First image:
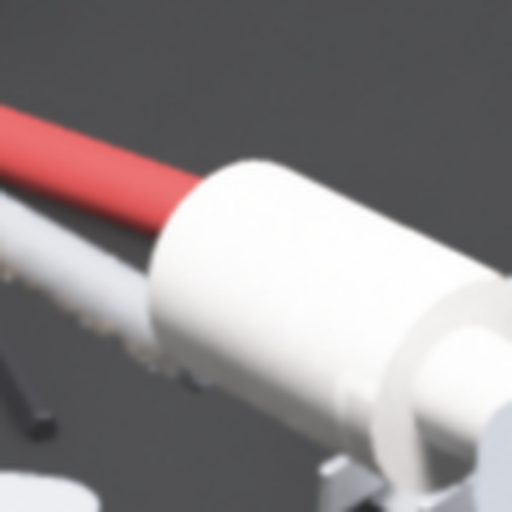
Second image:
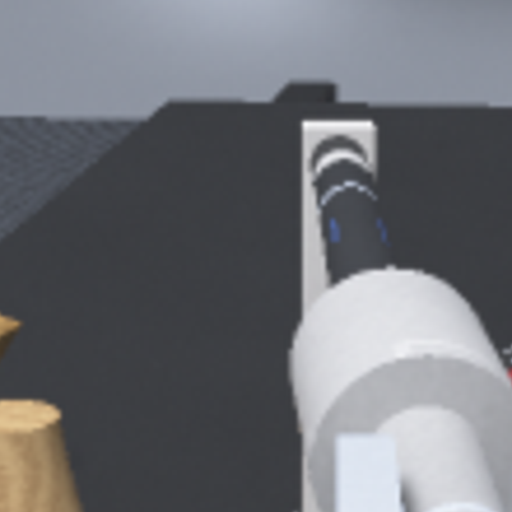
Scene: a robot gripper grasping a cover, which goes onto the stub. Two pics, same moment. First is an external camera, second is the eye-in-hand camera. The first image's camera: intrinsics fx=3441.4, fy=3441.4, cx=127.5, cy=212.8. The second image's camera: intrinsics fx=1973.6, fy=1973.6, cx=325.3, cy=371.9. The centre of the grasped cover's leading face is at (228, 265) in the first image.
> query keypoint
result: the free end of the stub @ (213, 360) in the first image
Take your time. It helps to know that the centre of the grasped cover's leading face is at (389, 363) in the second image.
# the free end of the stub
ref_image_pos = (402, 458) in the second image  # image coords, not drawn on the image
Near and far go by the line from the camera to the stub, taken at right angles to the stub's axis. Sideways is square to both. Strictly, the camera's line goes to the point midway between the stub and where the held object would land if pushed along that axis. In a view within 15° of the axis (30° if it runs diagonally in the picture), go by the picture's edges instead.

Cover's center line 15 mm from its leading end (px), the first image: (379, 345)
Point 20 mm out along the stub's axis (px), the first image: (403, 472)
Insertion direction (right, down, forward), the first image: [-0.61, -0.34, 0.72]
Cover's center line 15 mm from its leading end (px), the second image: (412, 428)
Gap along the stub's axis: 2 mm
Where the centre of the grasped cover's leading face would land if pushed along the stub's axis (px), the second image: (386, 354)
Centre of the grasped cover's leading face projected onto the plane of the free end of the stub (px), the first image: (205, 252)

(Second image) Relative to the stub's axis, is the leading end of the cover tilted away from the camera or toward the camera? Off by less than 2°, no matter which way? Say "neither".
neither

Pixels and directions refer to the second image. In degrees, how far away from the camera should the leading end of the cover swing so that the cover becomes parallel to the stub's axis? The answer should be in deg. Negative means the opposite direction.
0.9

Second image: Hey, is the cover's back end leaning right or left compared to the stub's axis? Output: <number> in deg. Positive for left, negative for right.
-2.1

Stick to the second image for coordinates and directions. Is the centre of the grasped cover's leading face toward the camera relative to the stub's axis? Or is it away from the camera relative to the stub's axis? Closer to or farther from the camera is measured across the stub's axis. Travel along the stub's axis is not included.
Toward

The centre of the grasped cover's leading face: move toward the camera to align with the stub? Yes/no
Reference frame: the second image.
No

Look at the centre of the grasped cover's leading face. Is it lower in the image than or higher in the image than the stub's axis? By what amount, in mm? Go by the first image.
6 mm higher

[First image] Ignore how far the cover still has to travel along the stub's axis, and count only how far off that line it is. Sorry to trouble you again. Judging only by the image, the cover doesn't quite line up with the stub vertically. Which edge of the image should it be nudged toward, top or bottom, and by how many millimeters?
Bottom, 6 mm
